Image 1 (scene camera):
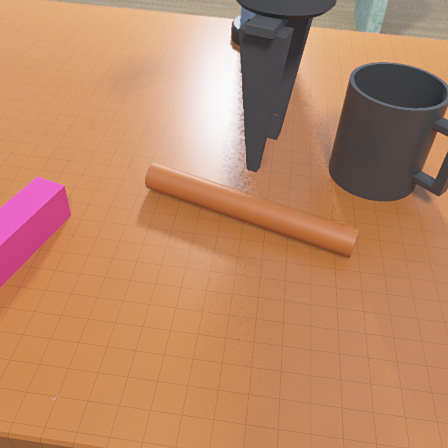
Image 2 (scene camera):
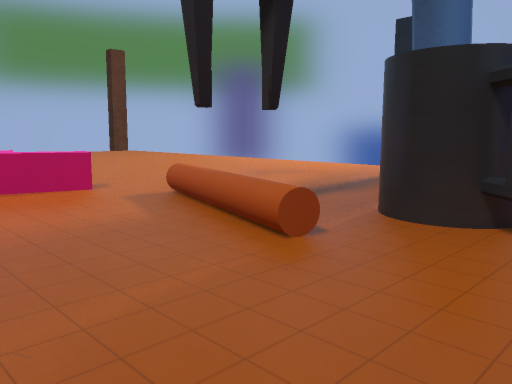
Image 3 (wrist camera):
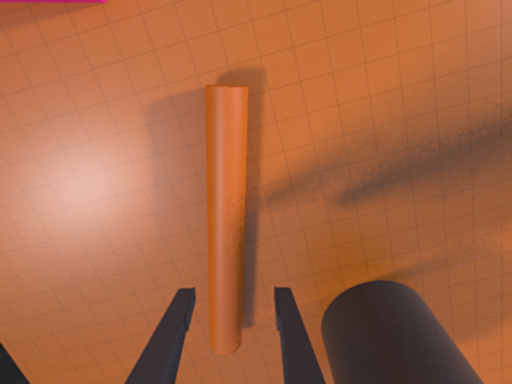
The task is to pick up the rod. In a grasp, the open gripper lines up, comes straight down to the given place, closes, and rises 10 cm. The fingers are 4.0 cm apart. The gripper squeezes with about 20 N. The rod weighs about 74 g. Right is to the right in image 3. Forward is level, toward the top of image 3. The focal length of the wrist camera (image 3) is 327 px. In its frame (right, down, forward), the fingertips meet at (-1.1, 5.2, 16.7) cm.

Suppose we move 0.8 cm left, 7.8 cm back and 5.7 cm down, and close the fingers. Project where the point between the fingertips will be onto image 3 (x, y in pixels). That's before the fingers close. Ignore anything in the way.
(230, 329)

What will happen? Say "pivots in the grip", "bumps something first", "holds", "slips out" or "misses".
holds

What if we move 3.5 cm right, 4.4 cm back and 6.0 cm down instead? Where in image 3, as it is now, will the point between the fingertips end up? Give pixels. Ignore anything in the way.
(288, 289)

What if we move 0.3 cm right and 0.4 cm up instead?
(240, 298)

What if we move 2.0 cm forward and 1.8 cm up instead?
(231, 281)

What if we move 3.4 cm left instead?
(167, 293)
